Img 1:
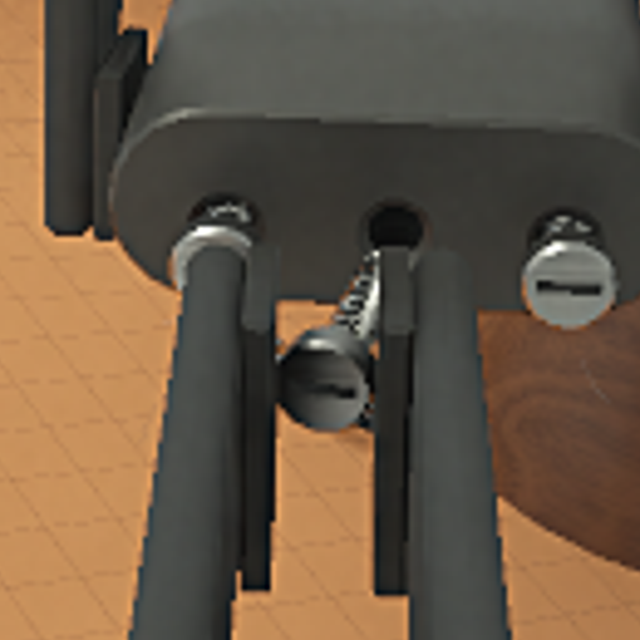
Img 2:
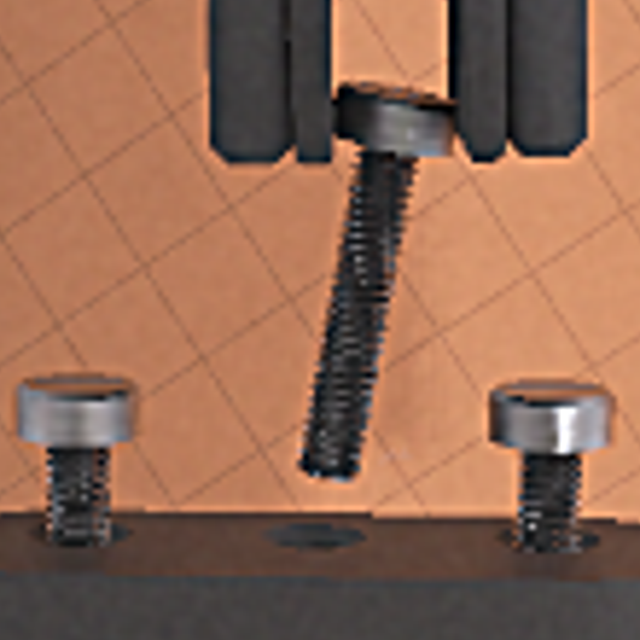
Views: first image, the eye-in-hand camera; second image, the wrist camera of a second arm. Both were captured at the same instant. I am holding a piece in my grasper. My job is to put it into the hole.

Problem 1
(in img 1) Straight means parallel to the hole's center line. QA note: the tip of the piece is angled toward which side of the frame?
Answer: Right
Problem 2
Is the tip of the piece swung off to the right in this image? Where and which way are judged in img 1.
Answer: Yes.
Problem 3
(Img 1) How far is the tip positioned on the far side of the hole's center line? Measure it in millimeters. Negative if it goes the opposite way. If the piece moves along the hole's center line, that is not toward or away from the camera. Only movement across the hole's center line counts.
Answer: +1.9
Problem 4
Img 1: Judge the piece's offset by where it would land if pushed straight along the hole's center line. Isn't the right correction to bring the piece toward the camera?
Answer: Yes
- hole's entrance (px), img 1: (395, 235)
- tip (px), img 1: (383, 272)
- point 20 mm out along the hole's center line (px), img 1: (388, 336)
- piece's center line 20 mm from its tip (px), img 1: (331, 370)
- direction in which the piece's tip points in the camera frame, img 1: [0.21, -0.32, 0.92]
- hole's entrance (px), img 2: (313, 536)
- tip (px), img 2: (327, 473)
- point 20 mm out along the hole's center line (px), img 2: (317, 206)
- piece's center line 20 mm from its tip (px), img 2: (388, 149)
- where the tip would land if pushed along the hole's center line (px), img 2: (326, 529)
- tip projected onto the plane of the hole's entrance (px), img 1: (384, 255)
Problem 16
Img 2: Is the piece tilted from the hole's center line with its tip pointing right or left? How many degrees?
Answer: left, 10 degrees
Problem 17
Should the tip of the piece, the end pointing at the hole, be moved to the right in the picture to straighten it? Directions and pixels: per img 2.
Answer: Yes
